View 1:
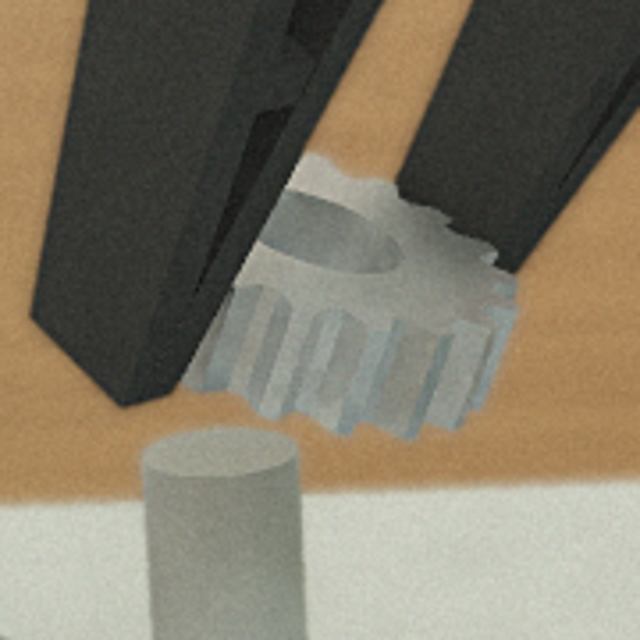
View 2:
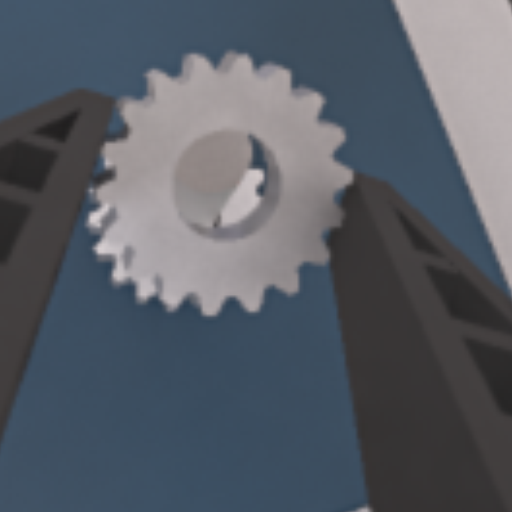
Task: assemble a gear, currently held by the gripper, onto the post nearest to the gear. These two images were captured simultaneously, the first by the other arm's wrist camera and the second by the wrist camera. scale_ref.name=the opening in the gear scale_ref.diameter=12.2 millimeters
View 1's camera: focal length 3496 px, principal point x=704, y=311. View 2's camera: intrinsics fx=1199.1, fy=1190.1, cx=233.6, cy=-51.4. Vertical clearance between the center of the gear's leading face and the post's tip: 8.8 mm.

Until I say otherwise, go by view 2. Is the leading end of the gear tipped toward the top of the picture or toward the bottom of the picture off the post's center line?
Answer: up
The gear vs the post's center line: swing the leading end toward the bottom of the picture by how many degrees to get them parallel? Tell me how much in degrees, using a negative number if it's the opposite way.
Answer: 21
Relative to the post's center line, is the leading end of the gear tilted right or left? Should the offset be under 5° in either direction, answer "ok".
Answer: ok
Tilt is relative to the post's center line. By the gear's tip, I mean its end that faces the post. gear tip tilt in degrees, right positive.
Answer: -4
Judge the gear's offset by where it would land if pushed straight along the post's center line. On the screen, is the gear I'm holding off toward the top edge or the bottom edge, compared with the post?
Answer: bottom
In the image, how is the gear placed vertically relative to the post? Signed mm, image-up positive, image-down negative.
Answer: -4.8 mm
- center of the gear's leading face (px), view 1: x=277, y=330
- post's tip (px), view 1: x=219, y=451
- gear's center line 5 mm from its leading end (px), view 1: x=300, y=262
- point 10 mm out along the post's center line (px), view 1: x=211, y=305
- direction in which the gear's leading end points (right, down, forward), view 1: [-0.35, 0.88, 0.33]
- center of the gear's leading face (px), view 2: x=215, y=174
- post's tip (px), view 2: x=210, y=151
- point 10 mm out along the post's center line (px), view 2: x=219, y=131
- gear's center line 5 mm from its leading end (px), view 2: x=223, y=181
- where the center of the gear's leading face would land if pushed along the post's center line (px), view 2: x=207, y=189
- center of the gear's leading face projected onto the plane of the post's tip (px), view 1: x=283, y=460
